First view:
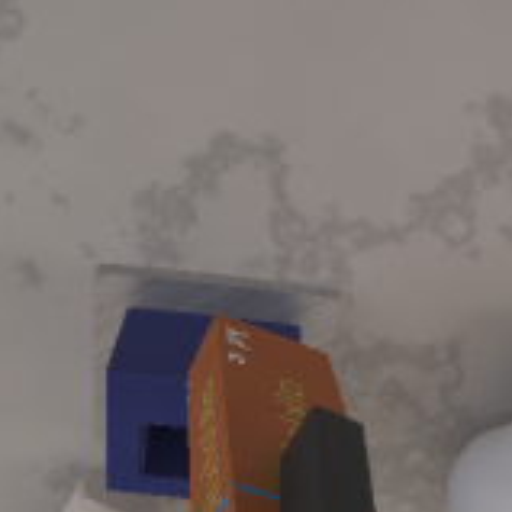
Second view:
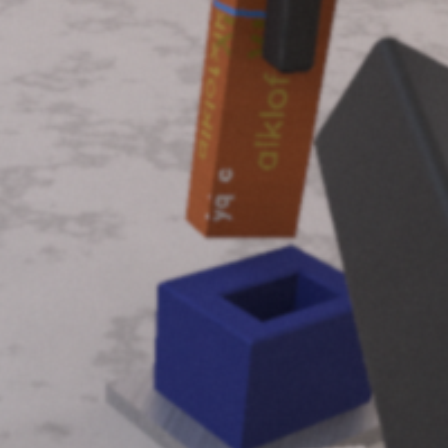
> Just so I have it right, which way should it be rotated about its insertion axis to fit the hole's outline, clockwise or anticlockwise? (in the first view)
Anticlockwise
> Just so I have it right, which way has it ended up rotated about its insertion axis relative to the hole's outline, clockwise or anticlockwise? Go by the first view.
Clockwise
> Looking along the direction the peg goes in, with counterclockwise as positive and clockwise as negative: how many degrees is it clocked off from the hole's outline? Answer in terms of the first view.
-18°
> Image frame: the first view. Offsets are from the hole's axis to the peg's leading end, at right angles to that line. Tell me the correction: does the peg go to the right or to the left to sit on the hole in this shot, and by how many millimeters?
To the left, 13 millimeters
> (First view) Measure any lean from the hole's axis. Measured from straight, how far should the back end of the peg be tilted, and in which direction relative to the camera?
2°, away from the camera
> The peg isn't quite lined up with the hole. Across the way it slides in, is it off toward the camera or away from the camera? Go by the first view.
toward
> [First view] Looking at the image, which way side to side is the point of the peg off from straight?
Left
